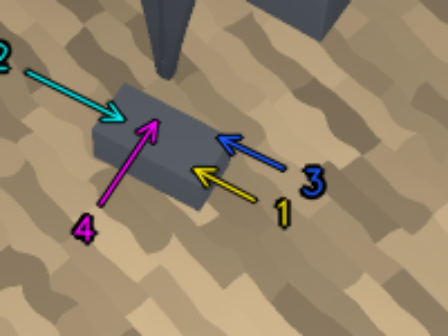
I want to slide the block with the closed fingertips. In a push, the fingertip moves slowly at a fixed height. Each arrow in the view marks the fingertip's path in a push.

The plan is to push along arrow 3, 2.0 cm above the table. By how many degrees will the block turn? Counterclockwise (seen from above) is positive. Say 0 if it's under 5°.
6
